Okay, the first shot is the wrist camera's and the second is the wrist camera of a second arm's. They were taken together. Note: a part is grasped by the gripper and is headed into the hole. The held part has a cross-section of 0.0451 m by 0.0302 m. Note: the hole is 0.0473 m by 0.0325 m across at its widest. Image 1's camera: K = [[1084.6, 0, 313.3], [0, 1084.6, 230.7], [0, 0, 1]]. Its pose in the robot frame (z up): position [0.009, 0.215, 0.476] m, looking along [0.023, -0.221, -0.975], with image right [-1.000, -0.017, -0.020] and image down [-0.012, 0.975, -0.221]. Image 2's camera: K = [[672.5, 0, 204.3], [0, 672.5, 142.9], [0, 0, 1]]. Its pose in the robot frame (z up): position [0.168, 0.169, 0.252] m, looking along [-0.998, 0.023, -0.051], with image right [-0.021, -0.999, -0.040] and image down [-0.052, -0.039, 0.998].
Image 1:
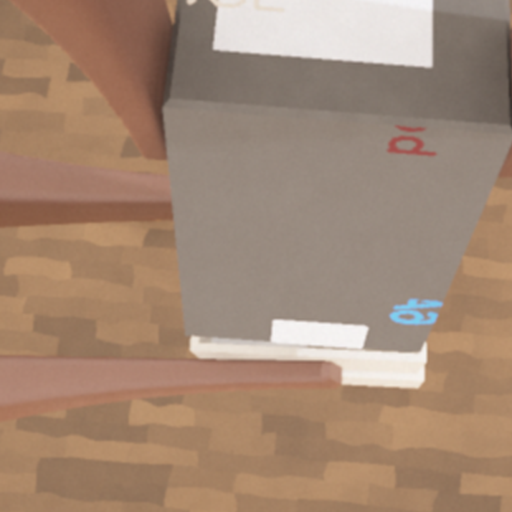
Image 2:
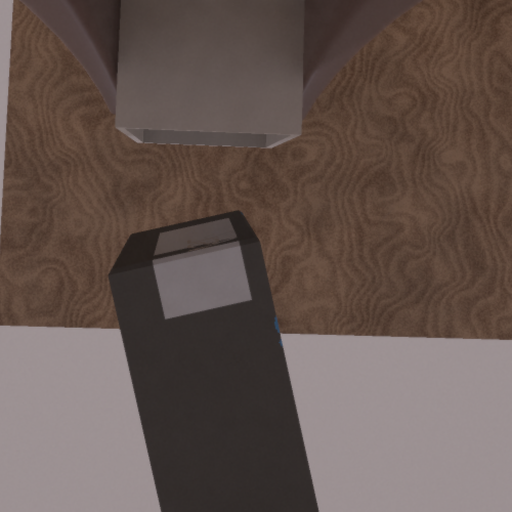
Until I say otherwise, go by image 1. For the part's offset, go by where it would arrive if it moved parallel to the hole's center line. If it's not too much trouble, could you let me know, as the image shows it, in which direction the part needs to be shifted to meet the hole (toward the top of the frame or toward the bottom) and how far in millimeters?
Toward the top of the frame, 4 mm

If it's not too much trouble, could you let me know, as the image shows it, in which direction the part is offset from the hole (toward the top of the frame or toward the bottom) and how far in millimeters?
Toward the bottom of the frame, 4 mm

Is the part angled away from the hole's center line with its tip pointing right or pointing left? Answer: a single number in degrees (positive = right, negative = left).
-5

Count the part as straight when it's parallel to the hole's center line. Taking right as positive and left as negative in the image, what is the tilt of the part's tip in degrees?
-5°

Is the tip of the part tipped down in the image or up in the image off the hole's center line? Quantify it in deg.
14° down

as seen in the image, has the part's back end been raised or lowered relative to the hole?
it's been raised.

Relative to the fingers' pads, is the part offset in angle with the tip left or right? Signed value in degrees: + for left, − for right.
3
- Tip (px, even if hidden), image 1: (307, 274)
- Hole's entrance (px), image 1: (312, 274)
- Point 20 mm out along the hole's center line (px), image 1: (309, 255)
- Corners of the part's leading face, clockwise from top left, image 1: (204, 203), (416, 219), (416, 349), (190, 333)
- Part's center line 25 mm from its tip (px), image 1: (316, 214)
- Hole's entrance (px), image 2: (206, 139)
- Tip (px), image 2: (184, 235)
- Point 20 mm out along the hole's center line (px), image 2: (202, 227)
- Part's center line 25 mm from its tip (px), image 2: (207, 341)
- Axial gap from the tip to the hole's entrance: 22 mm
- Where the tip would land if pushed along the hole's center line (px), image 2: (188, 138)
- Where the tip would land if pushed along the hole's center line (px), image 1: (310, 293)
